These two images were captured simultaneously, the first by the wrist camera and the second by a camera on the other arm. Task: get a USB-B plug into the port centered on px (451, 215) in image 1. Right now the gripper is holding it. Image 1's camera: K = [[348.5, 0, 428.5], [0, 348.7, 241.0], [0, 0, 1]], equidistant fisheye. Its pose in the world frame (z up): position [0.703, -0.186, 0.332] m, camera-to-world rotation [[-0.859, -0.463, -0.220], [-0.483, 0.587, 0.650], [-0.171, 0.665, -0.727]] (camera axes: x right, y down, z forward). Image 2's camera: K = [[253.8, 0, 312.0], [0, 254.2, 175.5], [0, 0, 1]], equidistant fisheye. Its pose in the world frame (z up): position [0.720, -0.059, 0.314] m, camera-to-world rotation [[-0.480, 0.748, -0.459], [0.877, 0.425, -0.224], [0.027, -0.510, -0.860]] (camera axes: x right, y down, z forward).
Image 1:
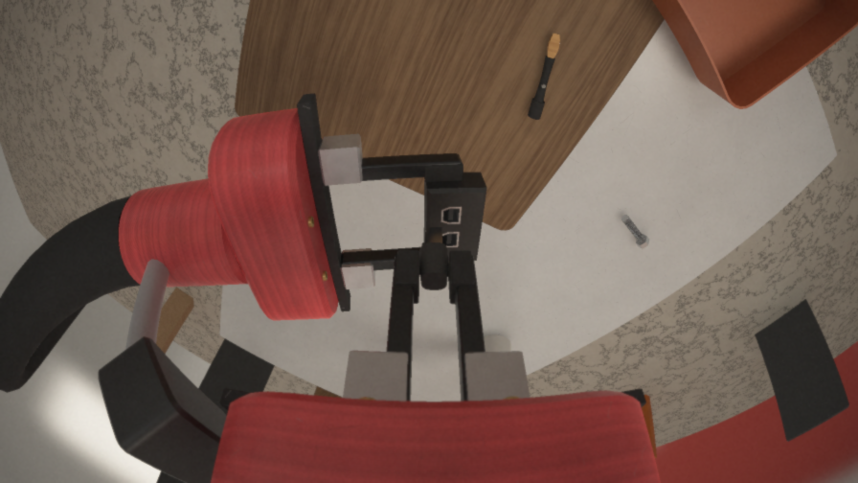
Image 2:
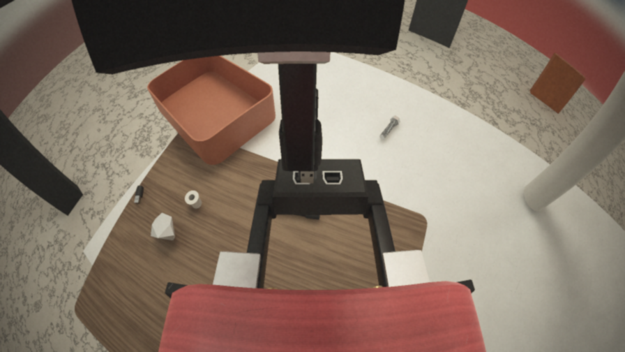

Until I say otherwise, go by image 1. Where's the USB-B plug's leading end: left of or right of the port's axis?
left

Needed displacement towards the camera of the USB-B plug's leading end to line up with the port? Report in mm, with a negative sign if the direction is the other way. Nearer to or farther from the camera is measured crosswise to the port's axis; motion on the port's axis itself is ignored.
+0.9

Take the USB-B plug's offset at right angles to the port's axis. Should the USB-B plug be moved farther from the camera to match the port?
No
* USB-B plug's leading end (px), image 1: (433, 233)
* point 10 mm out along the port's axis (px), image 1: (454, 228)
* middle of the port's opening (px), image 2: (302, 177)
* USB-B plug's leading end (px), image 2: (307, 177)
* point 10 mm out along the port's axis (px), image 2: (302, 162)
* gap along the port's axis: 9.5 mm
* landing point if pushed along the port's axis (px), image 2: (307, 191)
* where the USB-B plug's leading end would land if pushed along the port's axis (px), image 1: (431, 220)
